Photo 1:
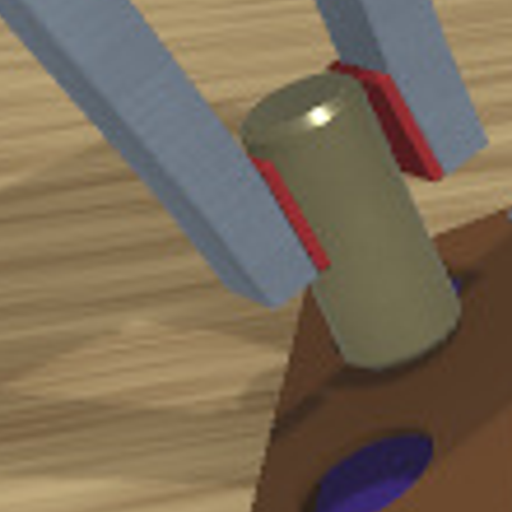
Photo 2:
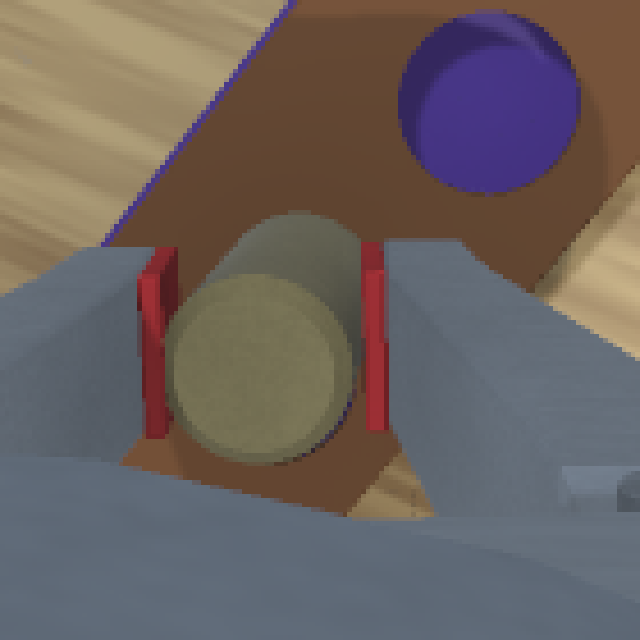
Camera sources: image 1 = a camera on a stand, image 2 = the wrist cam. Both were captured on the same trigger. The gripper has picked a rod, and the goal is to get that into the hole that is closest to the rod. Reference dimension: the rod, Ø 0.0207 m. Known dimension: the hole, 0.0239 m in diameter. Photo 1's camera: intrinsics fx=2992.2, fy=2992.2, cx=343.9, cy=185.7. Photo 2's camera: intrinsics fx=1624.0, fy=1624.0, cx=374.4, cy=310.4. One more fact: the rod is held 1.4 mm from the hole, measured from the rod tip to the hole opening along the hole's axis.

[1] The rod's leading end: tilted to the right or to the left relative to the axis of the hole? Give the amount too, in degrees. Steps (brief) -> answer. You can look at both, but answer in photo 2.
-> Leading end at x=302, y=288
30 mm back along its center line: x=272, y=341
If it were straight, that would be at x=295, y=337
The difference has a component of 23.8 px to the left
At about 8.8 px/mm, that's 23.8 / 8.8 = 2.7 mm
Its rear end leans asin(2.7 / 30) = 5° that way, so its leading end points to the right
Answer: 5° right
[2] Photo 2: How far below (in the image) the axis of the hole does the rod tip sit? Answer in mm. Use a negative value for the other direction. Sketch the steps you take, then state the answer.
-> Leading end at x=302, y=288, hole at x=266, y=379
Gap along the axis ≈ 1.4 mm
Pushed straight in, it lands at x=302, y=286
Its miss has a component of 93.3 px toward the top of the picture
Scale that way ≈ 7.33 px/mm
Offset = 93.3 / 7.33 = 12.7 mm
Answer: -12.7
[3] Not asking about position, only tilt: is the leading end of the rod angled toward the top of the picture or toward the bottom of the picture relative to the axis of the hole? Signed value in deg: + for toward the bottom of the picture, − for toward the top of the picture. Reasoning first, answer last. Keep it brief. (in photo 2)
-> Leading end at x=302, y=288
30 mm back along its center line: x=272, y=341
If it were straight, that would be at x=295, y=337
The difference has a component of 4.3 px toward the bottom of the picture
At about 8.59 px/mm, that's 4.3 / 8.59 = 0.5 mm
Its rear end leans asin(0.5 / 30) = 1° that way, so its leading end points toward the top of the picture
Answer: -1
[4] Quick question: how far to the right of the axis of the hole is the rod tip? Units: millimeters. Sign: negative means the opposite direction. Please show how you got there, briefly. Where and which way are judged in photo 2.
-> Leading end at x=302, y=288, hole at x=266, y=379
Gap along the axis ≈ 1.4 mm
Pushed straight in, it lands at x=302, y=286
Its miss has a component of 36.6 px to the right
Scale that way ≈ 7.5 px/mm
Offset = 36.6 / 7.5 = 4.9 mm
Answer: 4.9
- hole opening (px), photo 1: x=395, y=311
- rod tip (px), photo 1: x=406, y=339
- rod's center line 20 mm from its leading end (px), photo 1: x=357, y=235
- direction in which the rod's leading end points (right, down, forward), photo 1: [0.39, 0.85, 0.35]
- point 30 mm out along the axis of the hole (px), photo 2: x=255, y=441
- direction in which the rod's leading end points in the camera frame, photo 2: [0.07, -0.21, 0.97]
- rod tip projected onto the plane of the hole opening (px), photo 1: x=410, y=346
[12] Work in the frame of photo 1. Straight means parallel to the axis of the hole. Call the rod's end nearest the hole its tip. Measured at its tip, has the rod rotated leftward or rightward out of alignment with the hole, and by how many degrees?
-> Leftward, 5°
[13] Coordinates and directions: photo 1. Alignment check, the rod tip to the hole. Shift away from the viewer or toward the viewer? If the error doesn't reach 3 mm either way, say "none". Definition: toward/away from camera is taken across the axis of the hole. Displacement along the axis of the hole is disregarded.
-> away
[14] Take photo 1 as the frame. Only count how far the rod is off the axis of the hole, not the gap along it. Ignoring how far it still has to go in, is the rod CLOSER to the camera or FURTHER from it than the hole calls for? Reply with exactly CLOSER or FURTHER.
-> CLOSER
